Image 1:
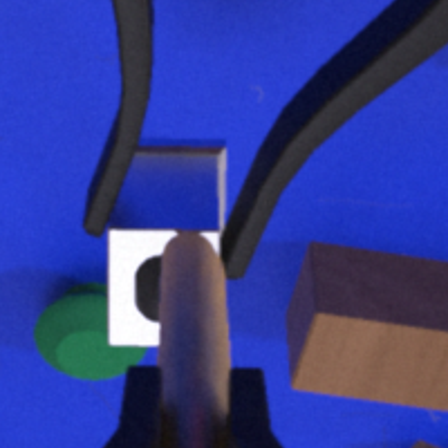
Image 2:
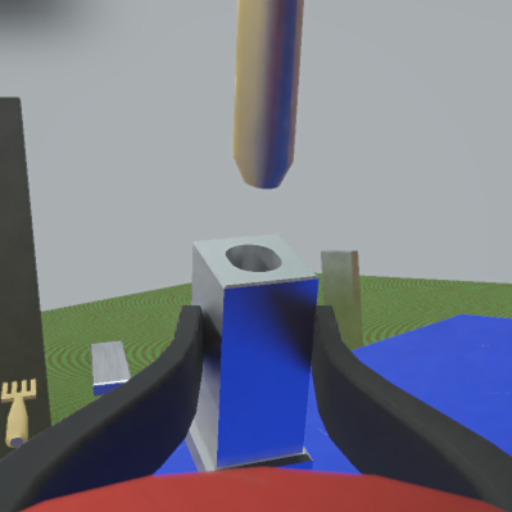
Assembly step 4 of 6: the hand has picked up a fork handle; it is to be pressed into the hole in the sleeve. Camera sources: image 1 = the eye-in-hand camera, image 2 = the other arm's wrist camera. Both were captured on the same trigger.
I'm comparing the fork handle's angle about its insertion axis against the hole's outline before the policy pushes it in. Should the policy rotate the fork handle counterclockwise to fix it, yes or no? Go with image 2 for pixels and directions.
No.

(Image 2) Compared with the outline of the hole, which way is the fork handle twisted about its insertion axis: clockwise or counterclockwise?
It's twisted counterclockwise.

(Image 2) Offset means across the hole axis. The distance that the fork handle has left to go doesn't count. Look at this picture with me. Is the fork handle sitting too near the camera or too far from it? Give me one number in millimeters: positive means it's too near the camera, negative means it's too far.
+13.8 mm

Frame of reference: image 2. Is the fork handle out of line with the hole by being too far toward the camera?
Yes

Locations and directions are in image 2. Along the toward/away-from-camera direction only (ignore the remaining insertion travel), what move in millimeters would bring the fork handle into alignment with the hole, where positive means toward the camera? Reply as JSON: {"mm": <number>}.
{"mm": -13.8}
